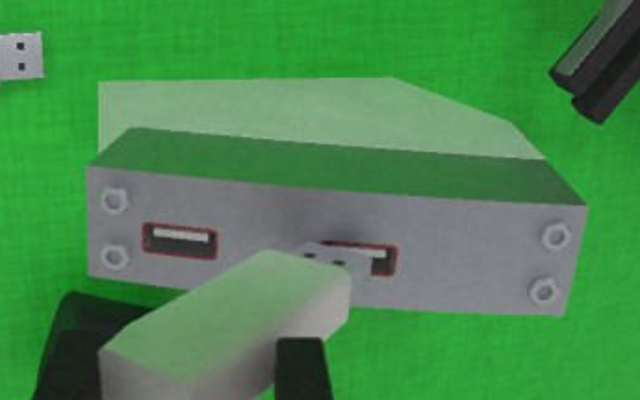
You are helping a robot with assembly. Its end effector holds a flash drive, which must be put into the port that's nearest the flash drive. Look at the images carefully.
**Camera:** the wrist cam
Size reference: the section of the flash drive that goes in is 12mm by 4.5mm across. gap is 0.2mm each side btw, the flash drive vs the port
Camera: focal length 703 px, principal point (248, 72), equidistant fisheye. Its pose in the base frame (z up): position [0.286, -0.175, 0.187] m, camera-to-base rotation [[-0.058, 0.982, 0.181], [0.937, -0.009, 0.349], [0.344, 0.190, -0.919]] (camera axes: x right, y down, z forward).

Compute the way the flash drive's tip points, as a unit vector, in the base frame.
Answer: [0.02, 0.80, -0.60]
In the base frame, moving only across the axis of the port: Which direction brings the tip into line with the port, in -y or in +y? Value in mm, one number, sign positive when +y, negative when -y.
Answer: 3
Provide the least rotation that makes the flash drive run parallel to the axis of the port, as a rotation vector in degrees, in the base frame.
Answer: [-26, 1, 1]
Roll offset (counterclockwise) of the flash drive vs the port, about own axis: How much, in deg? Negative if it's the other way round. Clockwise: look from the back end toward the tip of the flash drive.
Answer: 2.3
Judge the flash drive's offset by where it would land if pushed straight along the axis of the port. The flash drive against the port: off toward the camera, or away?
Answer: toward the camera
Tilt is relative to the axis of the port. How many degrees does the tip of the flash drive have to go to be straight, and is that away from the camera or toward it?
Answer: 5.0°, toward the camera
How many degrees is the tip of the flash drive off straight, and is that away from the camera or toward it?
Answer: 5.0°, away from the camera
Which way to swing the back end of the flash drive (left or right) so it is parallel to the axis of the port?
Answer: right
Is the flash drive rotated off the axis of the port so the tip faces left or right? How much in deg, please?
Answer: right, 26.0 degrees
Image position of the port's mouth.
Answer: (357, 258)
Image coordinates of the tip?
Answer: (338, 260)
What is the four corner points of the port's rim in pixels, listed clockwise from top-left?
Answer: (323, 243), (395, 248), (391, 273), (320, 268)
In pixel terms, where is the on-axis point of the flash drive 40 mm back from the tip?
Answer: (192, 362)
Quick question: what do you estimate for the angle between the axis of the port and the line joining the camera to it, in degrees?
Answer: 25.2 degrees
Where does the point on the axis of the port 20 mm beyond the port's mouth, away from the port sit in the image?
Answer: (360, 316)
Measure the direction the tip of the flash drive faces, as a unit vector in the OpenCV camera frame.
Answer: [0.55, -0.10, 0.83]
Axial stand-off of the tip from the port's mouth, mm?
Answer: 3 mm
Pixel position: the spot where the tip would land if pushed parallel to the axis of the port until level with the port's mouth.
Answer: (338, 253)
